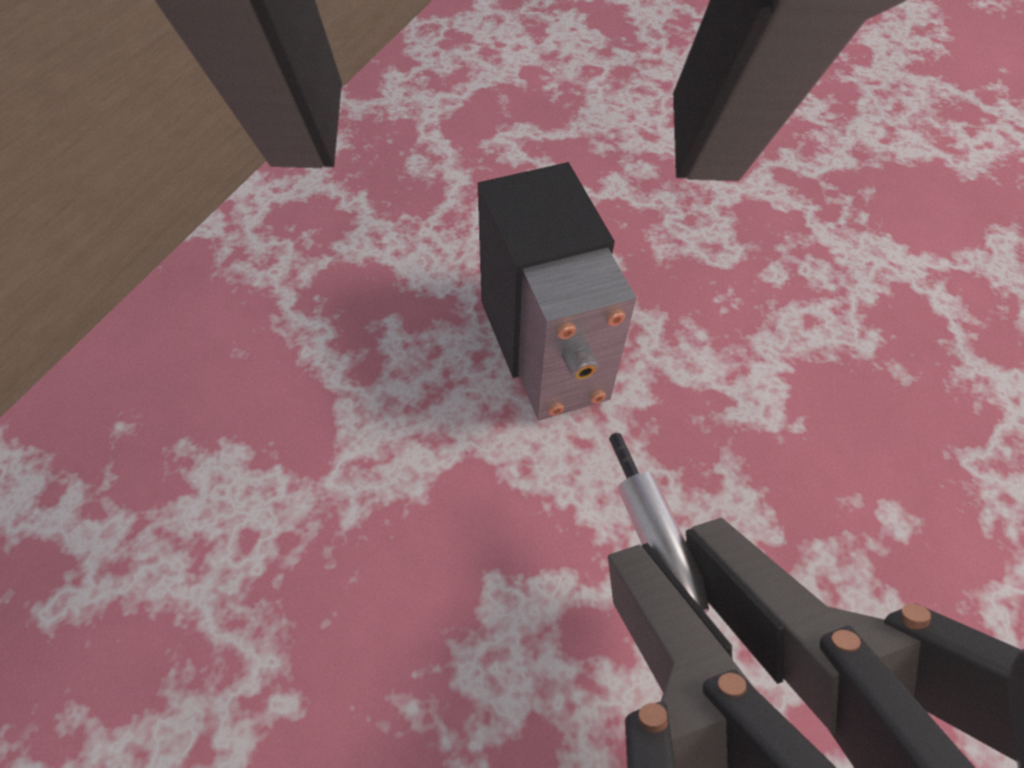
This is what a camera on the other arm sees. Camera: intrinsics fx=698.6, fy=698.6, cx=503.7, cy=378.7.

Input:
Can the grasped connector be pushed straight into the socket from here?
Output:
No. Move the grasped connector 0.6 mm closer to the camera. Then slide it straight in.
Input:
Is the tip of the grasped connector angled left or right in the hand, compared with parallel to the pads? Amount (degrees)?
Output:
right, 1°
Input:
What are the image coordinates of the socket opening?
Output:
[585, 372]
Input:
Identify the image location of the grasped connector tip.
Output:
[614, 435]
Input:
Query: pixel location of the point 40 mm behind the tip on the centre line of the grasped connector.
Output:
[680, 580]
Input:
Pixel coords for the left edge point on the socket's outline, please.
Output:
[578, 375]
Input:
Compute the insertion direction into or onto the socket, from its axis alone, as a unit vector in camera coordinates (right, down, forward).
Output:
[-0.32, -0.79, 0.52]
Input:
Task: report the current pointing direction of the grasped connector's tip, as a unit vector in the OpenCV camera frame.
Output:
[-0.30, -0.80, 0.52]
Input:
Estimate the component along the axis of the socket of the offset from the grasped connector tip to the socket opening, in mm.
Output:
20.1 mm
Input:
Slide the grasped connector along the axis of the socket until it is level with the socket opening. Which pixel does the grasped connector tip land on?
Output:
[584, 373]
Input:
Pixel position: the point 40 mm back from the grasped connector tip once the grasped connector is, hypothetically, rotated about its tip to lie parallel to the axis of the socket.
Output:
[683, 579]
